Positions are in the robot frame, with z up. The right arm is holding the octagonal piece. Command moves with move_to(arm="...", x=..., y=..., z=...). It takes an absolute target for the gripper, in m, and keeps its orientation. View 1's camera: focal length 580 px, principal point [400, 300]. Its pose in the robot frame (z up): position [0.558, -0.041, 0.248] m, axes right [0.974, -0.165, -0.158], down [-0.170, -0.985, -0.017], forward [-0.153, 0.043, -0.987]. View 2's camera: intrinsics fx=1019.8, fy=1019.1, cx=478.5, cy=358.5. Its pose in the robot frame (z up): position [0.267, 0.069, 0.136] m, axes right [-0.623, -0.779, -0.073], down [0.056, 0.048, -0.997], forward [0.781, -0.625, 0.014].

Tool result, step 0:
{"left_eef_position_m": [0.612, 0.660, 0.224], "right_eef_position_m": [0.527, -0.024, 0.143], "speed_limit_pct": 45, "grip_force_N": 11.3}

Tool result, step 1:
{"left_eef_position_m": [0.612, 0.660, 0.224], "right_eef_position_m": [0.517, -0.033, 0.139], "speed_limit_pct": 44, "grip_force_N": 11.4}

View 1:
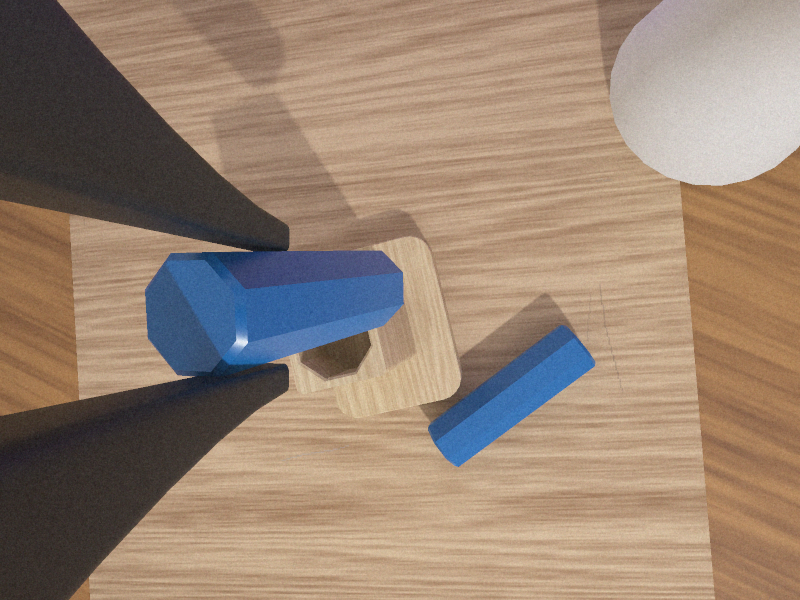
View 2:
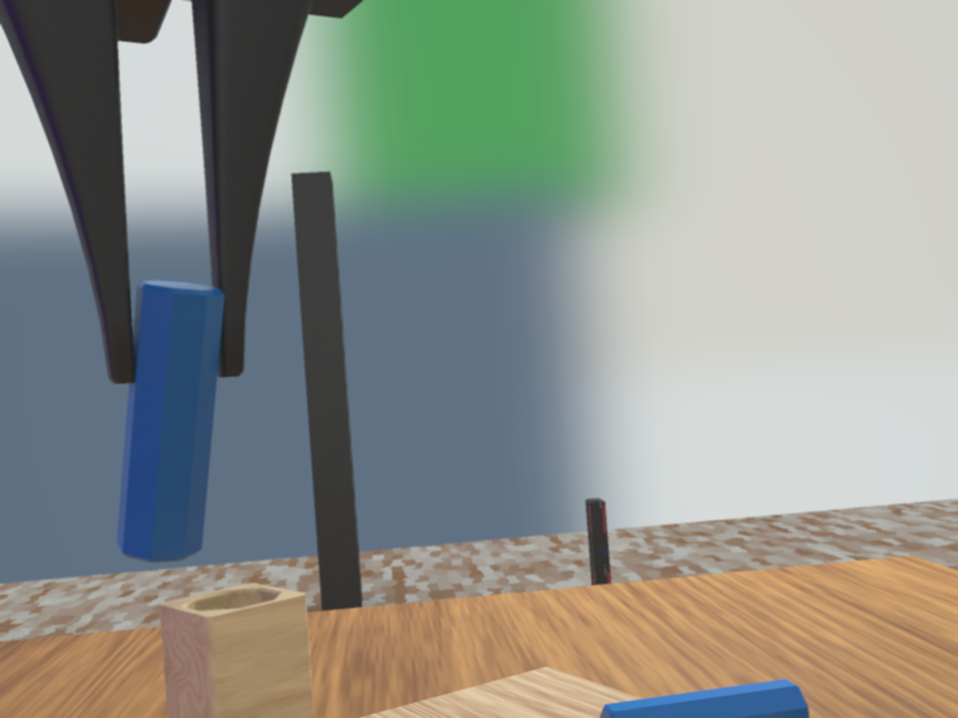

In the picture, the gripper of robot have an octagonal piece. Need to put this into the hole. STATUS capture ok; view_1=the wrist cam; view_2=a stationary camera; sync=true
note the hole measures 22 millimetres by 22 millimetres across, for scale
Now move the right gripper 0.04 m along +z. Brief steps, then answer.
Now at [0.517, -0.033, 0.139]
Move by [0.000, 0.000, 0.040]
x: 0.517 + 0.000 = 0.517
y: -0.033 + 0.000 = -0.033
z: 0.139 + 0.040 = 0.179
Answer: move_to(arm="right", x=0.517, y=-0.033, z=0.179)

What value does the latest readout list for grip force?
11.4 N

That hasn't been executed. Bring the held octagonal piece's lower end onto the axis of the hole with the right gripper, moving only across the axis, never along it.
move_to(arm="right", x=0.500, y=-0.045, z=0.139)
